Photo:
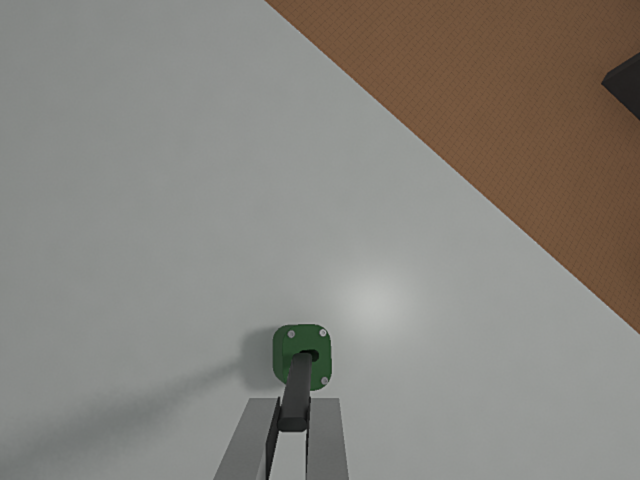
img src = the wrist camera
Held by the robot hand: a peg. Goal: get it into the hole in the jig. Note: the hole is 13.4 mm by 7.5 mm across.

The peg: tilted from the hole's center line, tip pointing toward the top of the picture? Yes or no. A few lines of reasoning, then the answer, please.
Tip at (302, 357)
50 mm back along its center line: (297, 391)
If it were straight, that would be at (326, 366)
The difference has a component of 24.9 px toward the bottom of the picture
At about 2.3 px/mm, that's 24.9 / 2.3 = 10.8 mm
Its rear end leans asin(10.8 / 50) = 12° that way, so its tip points toward the top of the picture
Answer: Yes

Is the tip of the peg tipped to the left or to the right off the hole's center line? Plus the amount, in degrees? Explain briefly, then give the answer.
Tip at (302, 357)
50 mm back along its center line: (297, 391)
If it were straight, that would be at (326, 366)
The difference has a component of 27.3 px to the left
At about 2.11 px/mm, that's 27.3 / 2.11 = 12.9 mm
Its rear end leans asin(12.9 / 50) = 15° that way, so its tip points to the right
Answer: 15 degrees right

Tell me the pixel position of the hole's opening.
(308, 356)

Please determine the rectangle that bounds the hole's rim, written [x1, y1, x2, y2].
[297, 349, 319, 362]

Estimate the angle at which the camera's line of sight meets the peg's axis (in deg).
17

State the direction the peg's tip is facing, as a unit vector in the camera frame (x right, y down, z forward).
[0.00, 0.00, 1.00]

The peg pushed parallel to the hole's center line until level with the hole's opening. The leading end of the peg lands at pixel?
(299, 356)

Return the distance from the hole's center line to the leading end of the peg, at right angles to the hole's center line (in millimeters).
5.8
